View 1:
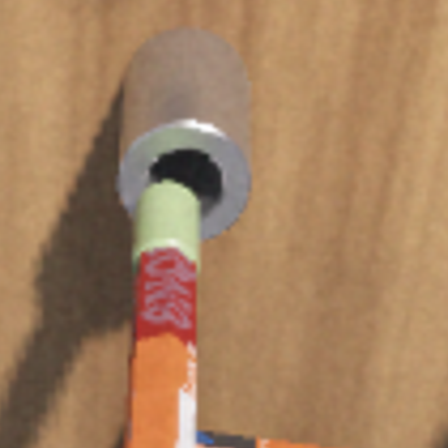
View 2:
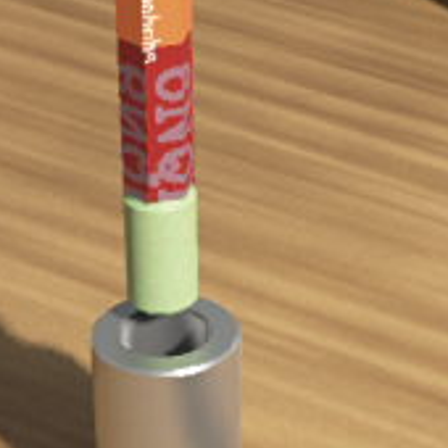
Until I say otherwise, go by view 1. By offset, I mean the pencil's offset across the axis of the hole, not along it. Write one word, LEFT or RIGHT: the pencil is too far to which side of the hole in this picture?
LEFT
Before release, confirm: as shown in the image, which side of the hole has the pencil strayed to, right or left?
Left
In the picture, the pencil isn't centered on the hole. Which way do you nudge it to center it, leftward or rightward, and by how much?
Rightward, 2 mm
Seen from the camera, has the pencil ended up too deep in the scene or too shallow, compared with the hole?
Too deep
